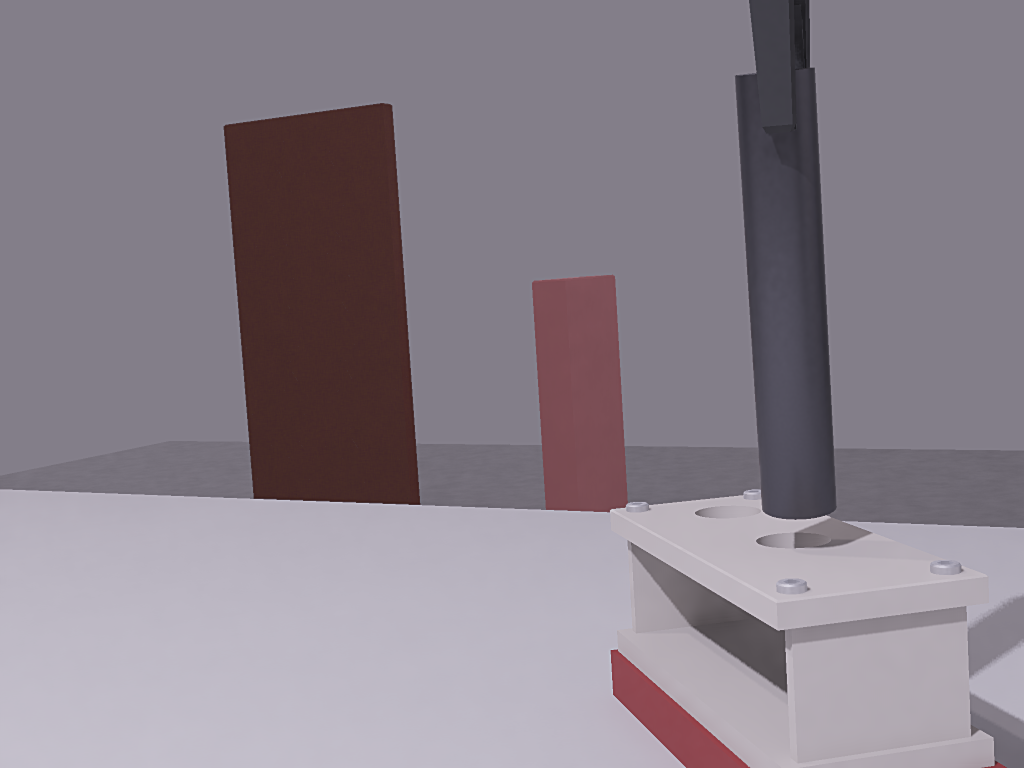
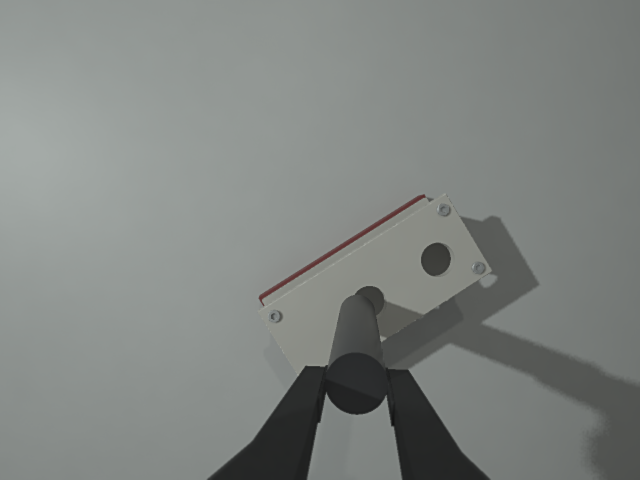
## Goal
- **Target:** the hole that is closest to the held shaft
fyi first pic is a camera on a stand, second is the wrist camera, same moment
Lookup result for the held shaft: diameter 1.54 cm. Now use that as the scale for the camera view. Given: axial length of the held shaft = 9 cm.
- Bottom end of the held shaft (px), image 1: (799, 507)
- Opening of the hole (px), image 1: (793, 540)
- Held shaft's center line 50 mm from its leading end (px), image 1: (785, 271)
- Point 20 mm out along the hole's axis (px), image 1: (789, 448)
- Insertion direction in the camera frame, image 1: [0.06, 0.99, 0.09]
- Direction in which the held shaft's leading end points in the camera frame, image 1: [0.10, 0.97, 0.23]
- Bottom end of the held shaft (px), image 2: (357, 312)
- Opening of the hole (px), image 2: (369, 303)
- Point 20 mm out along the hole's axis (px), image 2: (377, 311)
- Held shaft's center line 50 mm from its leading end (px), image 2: (356, 341)
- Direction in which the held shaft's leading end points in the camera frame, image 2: [0.08, -0.04, 1.00]
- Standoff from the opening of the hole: 8.5 mm
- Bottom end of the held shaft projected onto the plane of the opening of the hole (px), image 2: (354, 308)
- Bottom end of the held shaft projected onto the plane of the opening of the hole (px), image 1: (800, 547)
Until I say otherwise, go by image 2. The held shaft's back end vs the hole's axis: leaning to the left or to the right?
Left
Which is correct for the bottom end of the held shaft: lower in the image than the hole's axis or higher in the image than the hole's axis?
Lower
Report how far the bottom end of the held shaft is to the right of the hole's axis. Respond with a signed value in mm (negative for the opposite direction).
-6.7
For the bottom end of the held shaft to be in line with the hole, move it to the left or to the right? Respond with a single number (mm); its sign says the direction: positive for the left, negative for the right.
-6.7
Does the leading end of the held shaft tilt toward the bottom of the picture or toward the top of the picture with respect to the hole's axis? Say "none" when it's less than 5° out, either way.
none
